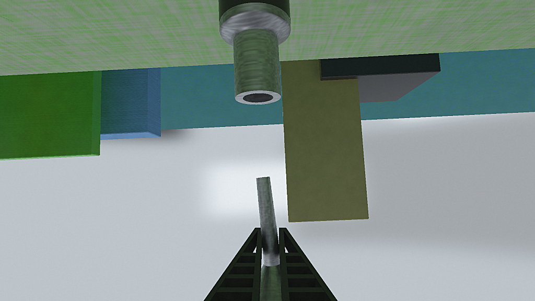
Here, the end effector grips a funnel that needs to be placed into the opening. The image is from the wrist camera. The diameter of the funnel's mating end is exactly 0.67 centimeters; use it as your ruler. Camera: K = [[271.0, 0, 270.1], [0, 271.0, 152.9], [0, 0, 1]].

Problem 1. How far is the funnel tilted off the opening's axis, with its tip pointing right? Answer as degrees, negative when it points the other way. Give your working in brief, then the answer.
Tip at (262, 177)
30 mm back along its center line: (271, 255)
If it were straight, that would be at (266, 257)
The difference has a component of 5.6 px right
At about 2.65 px/mm, that's 5.6 / 2.65 = 2.1 mm
Its tail end leans asin(2.1 / 30) = 4° that way, so its tip points left
So: -4
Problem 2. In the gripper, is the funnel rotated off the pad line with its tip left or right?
Left
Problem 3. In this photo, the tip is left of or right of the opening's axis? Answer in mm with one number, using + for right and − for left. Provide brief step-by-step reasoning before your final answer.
Tip at (262, 177), opening at (258, 98)
Gap along the axis ≈ 31.5 mm
Pushed straight in, it lands at (259, 98)
Its miss has a component of 1.6 px right
Scale that way ≈ 2.51 px/mm
Offset = 1.6 / 2.51 = 0.6 mm
So: +0.6
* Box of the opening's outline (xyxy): [242, 93, 273, 102]
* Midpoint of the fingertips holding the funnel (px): (270, 234)
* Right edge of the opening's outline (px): (273, 97)
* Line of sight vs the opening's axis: 73 degrees
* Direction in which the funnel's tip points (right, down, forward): [-0.11, -0.99, 0.05]
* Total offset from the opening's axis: 0.6 mm
